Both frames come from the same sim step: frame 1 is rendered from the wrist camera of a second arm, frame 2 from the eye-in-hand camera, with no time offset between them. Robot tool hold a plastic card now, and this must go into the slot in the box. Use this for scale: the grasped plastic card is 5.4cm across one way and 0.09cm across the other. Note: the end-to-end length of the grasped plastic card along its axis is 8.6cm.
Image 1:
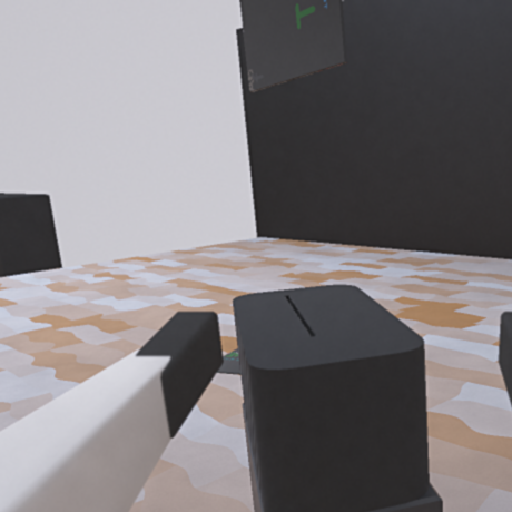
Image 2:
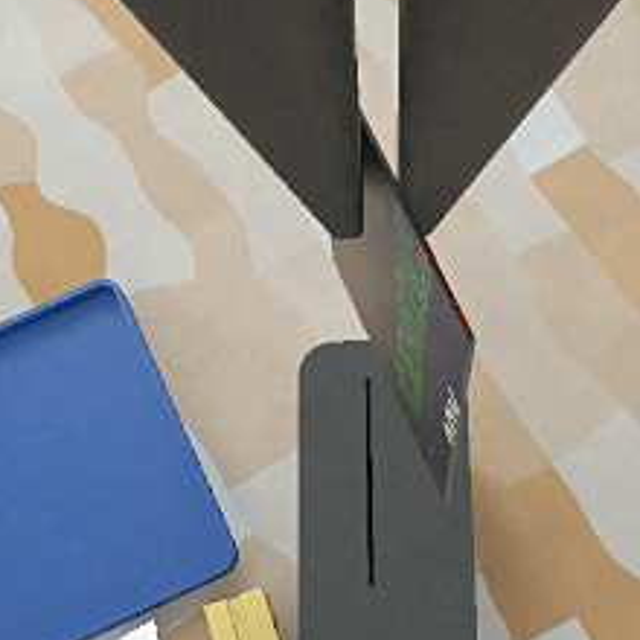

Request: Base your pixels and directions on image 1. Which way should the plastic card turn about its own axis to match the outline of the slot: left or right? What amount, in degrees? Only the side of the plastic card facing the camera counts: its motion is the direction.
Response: left, 22°
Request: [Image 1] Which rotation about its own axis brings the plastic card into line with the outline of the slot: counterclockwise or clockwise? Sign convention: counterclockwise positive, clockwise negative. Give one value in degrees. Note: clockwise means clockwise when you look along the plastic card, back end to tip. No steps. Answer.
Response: -22
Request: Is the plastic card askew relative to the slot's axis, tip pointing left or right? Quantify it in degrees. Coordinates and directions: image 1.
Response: right, 1°
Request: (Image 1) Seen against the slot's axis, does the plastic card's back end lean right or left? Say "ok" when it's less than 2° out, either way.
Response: ok
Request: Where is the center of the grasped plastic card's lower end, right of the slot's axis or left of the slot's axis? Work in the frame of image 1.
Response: right
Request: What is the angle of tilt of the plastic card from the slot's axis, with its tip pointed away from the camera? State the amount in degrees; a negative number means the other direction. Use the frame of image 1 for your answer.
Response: -2
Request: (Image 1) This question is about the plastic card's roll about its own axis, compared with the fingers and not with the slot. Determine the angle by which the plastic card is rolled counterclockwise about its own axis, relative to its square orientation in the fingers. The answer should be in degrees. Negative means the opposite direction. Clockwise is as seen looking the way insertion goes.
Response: +22
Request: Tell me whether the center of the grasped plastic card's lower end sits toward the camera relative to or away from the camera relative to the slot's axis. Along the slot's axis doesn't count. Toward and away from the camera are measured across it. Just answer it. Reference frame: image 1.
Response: away
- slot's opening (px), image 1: (298, 313)
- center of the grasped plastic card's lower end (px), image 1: (293, 79)
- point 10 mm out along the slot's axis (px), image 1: (295, 281)
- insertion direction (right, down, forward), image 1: [0.04, 0.97, 0.24]
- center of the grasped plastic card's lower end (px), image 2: (388, 376)
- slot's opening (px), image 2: (369, 478)
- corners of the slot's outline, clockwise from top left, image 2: (365, 381), (370, 381), (373, 581), (369, 581)
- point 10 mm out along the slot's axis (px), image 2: (368, 471)
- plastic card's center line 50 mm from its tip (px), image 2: (384, 272)
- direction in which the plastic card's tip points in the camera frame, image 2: [0.07, 0.29, 0.95]
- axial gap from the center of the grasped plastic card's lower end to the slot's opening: 68.9 mm
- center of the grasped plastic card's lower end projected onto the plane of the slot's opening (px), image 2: (389, 452)
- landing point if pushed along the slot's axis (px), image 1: (311, 306)
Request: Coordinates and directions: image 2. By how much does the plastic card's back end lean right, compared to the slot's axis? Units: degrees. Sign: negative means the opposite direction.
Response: -1
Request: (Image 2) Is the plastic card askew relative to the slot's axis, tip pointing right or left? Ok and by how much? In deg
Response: right, 1°
